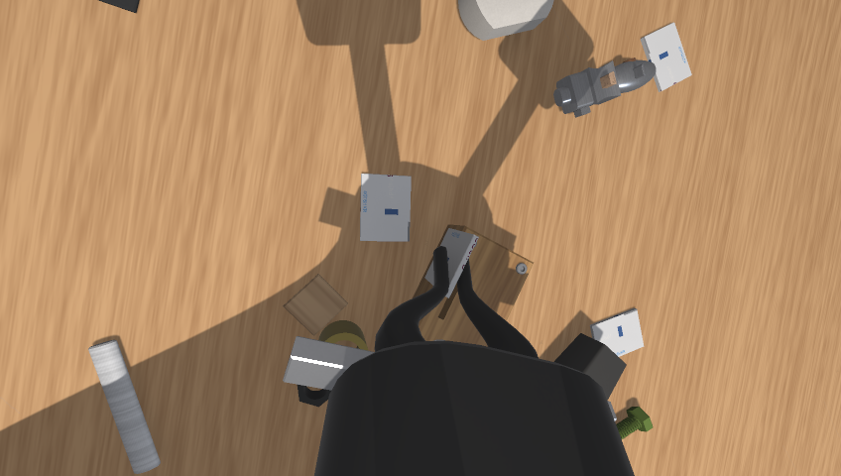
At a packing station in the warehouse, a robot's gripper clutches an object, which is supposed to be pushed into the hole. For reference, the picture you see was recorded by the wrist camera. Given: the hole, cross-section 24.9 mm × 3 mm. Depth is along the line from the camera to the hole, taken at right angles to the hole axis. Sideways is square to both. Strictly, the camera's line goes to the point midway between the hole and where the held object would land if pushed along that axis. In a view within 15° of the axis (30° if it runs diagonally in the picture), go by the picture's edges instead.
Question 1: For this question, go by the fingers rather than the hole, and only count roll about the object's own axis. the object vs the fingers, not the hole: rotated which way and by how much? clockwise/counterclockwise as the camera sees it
clockwise, 9°

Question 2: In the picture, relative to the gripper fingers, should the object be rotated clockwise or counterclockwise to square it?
It should be rotated counterclockwise.

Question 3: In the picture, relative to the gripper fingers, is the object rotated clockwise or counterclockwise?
It's rotated clockwise.

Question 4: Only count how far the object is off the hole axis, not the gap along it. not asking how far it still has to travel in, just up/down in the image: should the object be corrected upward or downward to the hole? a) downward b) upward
a

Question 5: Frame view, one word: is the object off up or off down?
up

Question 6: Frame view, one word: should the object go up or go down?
down

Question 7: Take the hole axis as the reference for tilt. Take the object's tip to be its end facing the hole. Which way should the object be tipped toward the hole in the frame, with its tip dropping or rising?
dropping

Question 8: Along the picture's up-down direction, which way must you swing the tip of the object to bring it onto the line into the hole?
Downward

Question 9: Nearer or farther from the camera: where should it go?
farther

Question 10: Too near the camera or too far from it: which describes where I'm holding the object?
Too near the camera.

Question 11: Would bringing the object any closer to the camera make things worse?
Yes
